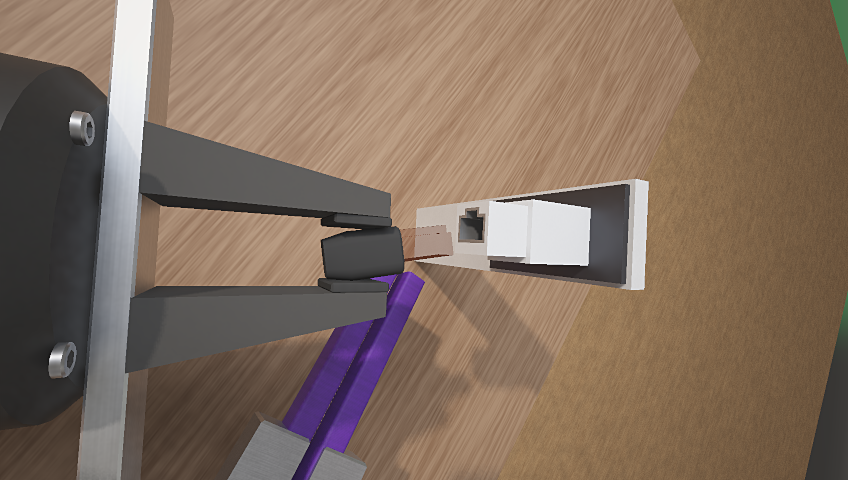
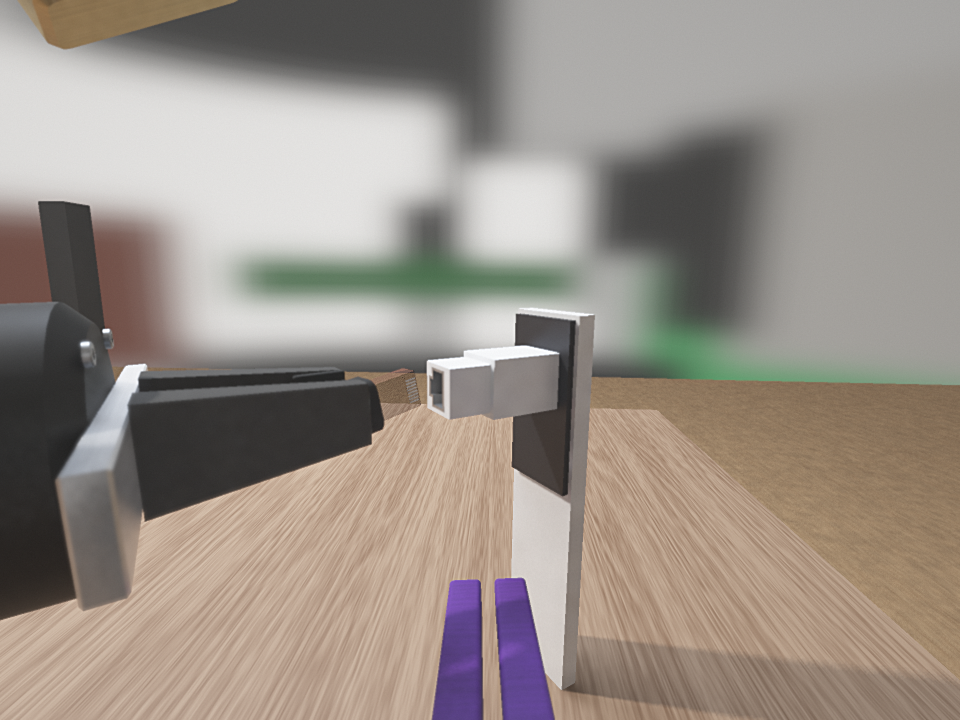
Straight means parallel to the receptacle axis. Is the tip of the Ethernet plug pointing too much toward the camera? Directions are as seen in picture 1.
Yes

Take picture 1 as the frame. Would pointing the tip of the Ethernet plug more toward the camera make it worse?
Yes

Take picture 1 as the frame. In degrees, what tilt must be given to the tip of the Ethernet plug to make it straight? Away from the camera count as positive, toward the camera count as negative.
+10°

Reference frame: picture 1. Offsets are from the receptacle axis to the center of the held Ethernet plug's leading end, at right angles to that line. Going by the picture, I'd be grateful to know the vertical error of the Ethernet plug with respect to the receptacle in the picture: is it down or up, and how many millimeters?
Down, 5.2 mm

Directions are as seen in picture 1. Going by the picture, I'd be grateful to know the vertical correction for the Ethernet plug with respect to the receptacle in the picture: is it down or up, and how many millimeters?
Up, 5.2 mm

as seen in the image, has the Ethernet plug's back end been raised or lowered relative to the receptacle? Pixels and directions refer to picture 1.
it's been lowered.

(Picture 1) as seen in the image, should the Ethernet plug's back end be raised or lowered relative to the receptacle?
it should be raised.

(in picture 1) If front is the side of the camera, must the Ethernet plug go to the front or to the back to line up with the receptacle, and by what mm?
To the back, 3.6 mm.

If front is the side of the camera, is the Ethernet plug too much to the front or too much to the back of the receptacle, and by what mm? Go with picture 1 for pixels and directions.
Too much to the front, 3.6 mm.
